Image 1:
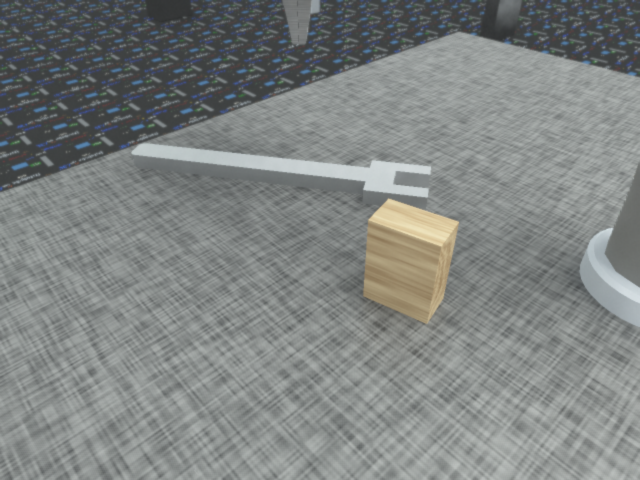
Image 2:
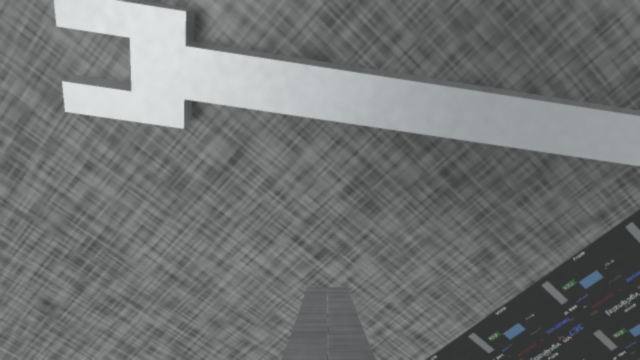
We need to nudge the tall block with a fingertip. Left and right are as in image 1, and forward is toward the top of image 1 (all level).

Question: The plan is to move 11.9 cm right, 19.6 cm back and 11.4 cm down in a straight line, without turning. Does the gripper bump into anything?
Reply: Yes.
